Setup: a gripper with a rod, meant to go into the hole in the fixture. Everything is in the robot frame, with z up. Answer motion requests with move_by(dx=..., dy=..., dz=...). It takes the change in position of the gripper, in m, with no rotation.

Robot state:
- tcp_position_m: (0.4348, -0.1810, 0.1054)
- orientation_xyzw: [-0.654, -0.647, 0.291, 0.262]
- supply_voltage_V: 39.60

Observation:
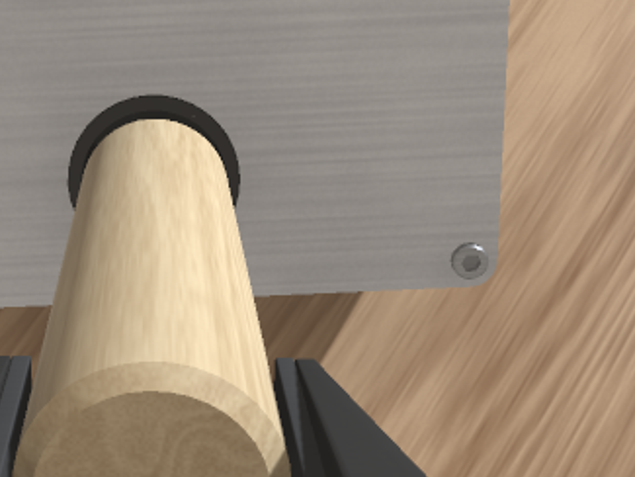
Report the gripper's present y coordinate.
-0.1810
